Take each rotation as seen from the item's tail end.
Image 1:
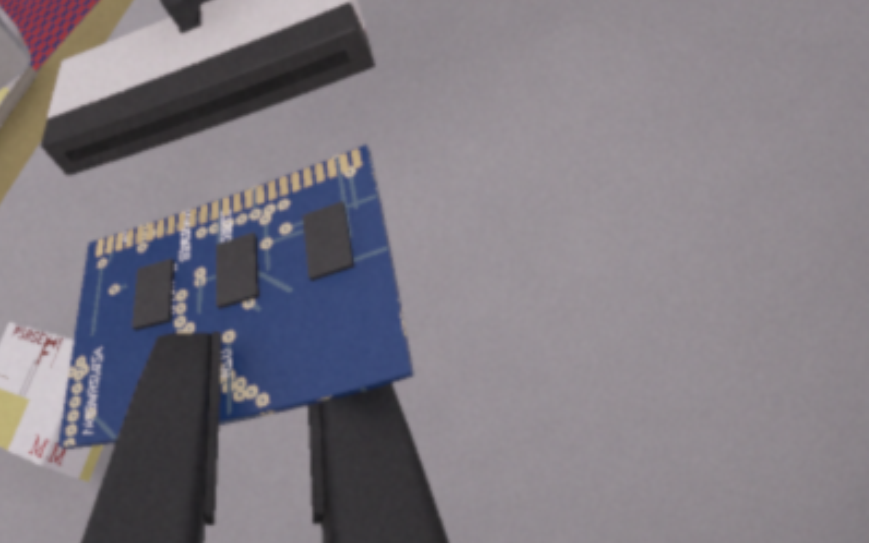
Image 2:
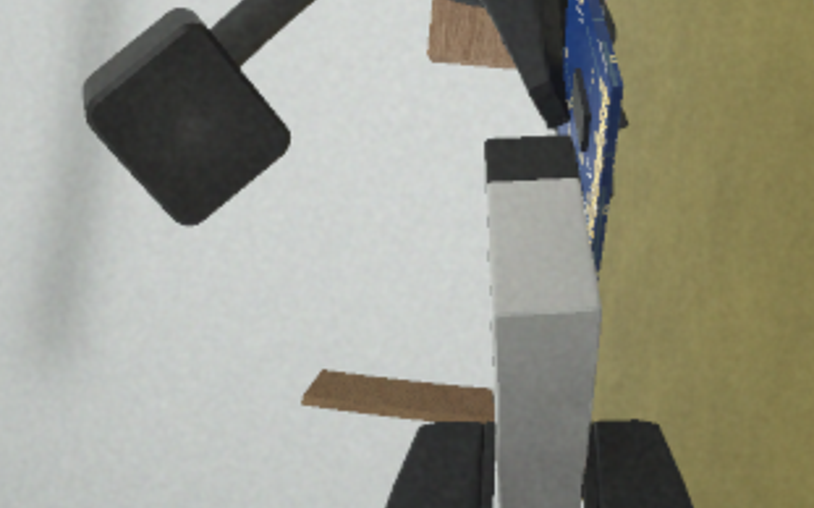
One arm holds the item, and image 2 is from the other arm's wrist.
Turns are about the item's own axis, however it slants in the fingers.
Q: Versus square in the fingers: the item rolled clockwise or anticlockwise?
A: Anticlockwise
